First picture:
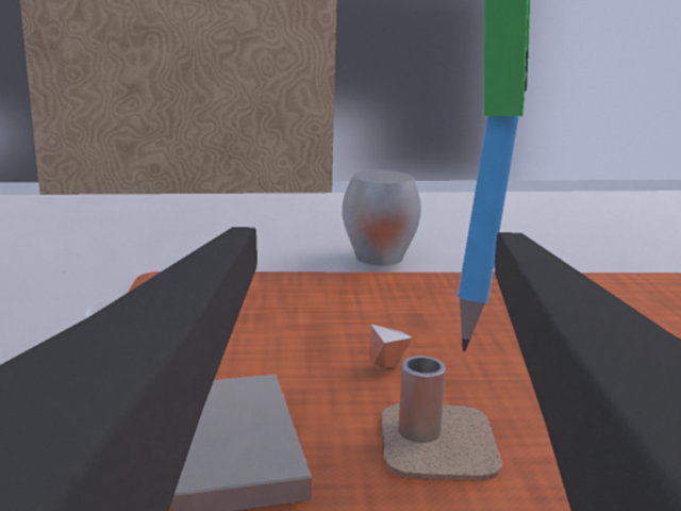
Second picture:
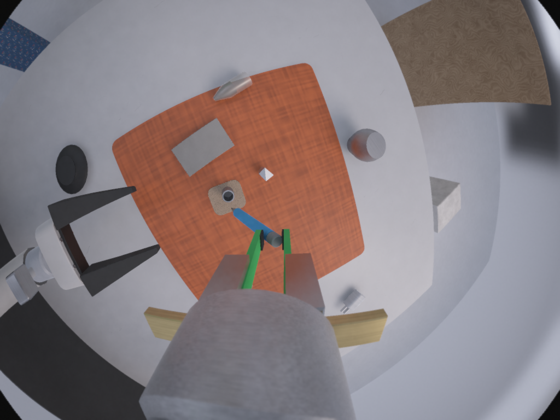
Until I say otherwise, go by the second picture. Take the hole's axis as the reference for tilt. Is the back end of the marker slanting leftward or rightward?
It slants rightward.
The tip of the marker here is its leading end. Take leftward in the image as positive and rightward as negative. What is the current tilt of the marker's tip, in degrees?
17.8°
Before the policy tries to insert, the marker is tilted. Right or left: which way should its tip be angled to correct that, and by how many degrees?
Right, 17.8 degrees
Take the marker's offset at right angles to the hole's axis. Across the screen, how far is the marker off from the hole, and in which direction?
3 mm to the right
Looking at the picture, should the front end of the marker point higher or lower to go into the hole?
lower
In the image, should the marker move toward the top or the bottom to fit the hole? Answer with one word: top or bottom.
top
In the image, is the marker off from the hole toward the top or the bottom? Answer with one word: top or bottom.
bottom
